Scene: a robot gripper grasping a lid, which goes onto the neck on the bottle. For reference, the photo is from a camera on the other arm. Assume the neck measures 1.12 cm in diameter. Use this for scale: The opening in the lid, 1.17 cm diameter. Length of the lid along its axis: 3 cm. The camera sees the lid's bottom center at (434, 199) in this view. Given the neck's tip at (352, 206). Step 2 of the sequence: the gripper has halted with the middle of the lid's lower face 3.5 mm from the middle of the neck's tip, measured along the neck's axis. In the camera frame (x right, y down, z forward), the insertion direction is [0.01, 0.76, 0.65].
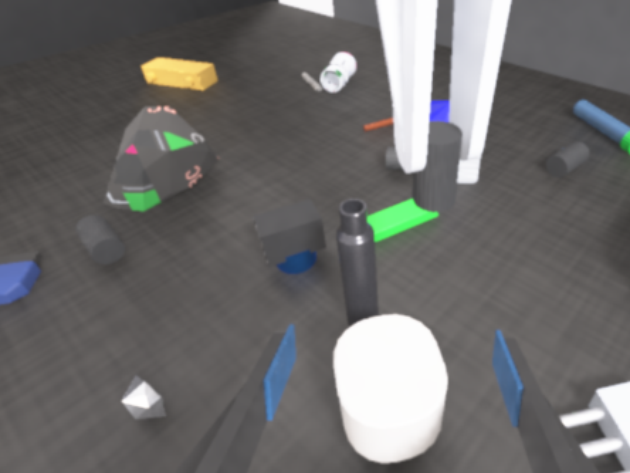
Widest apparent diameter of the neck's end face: 28 px
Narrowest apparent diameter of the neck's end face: 17 px
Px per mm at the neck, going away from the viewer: 1.6
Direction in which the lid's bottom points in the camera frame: [0.01, 0.75, 0.66]
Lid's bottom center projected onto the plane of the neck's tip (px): (433, 206)

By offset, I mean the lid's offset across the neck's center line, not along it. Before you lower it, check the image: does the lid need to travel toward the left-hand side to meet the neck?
Yes

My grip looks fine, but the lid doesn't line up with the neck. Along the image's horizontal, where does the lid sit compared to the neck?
To the right of it.
